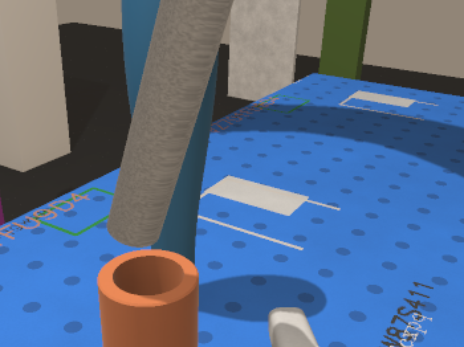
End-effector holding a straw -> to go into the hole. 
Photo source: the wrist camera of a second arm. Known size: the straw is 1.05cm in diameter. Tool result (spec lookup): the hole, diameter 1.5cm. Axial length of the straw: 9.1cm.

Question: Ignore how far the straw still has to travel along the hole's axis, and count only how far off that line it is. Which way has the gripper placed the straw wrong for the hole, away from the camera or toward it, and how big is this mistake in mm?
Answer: Toward the camera, 2.5 mm.
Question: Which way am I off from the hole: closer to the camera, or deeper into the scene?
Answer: Closer to the camera.
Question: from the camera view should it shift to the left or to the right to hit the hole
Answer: to the right
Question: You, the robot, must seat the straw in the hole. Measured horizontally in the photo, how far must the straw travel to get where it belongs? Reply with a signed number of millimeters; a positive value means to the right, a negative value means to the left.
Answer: +2.7 mm
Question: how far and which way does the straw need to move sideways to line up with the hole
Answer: 2.7 mm right
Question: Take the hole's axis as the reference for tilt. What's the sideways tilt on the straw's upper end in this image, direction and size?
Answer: Right, 14°
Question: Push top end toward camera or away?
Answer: away
